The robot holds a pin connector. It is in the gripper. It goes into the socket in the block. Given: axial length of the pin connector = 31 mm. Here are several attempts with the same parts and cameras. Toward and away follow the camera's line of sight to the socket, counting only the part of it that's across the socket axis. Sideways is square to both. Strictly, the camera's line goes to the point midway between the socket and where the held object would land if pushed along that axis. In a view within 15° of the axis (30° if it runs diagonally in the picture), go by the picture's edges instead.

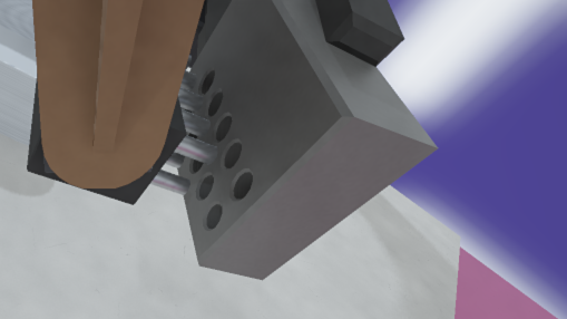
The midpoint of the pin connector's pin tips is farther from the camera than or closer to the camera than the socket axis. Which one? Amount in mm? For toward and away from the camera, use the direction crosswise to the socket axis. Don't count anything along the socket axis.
Farther, 6.7 mm

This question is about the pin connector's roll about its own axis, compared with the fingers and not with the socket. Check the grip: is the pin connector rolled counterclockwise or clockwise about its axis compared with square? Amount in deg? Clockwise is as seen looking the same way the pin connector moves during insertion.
0°

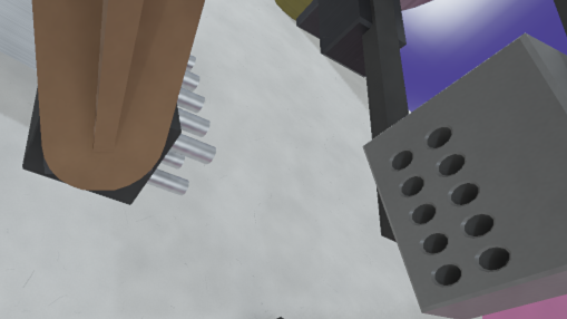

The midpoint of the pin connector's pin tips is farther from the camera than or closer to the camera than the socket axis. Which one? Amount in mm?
Farther, 13.1 mm

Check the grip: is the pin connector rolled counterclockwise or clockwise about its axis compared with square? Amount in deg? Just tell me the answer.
0°

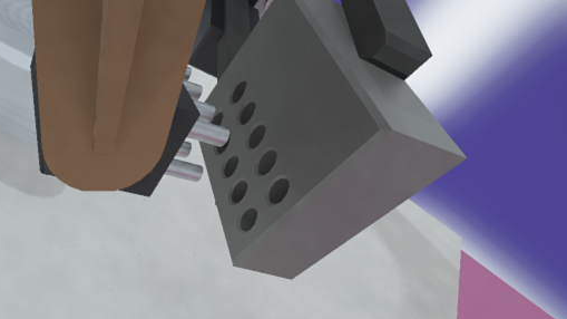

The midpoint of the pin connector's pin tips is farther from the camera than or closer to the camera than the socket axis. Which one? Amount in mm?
Farther, 4.9 mm

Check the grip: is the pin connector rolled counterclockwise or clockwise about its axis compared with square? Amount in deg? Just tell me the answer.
Counterclockwise, 6°

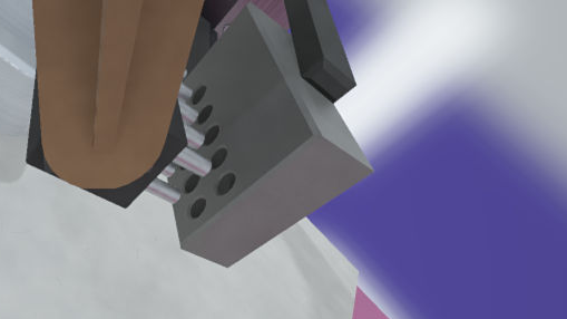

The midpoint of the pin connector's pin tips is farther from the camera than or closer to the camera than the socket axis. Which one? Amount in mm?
Closer, 5.1 mm

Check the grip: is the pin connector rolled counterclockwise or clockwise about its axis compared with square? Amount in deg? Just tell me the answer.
0°

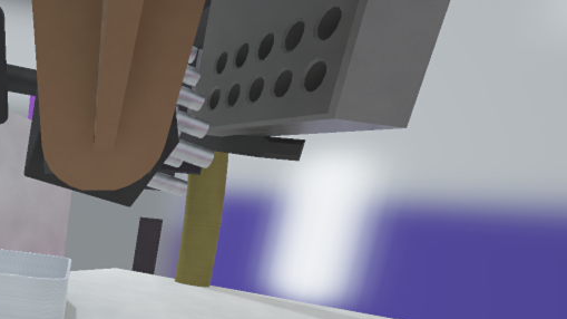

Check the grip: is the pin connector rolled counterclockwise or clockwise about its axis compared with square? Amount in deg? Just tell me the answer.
Clockwise, 5°

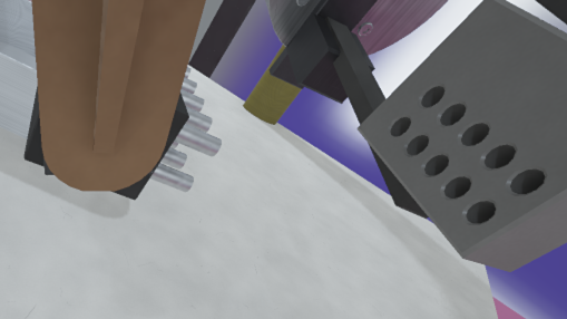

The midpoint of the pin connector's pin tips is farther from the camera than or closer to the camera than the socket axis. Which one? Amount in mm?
Farther, 4.6 mm

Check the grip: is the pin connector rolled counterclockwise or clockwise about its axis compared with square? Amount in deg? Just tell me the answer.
Counterclockwise, 7°

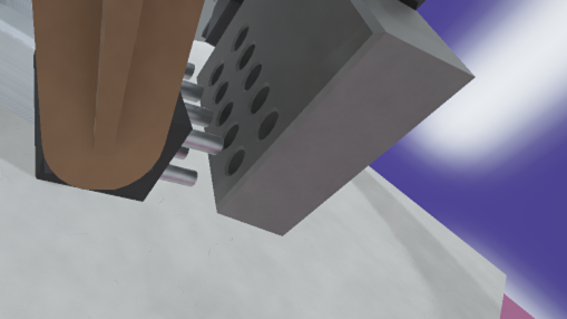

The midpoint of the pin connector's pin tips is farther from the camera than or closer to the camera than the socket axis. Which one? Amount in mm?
Farther, 2.8 mm

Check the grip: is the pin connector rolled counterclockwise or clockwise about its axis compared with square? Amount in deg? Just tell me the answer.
0°

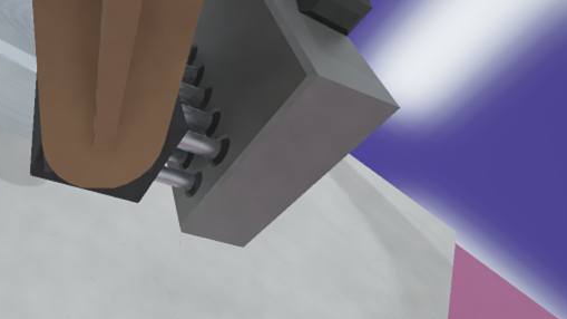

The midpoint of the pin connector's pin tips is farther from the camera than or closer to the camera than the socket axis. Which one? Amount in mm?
0.0 mm

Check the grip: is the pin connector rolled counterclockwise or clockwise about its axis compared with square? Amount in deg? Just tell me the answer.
0°
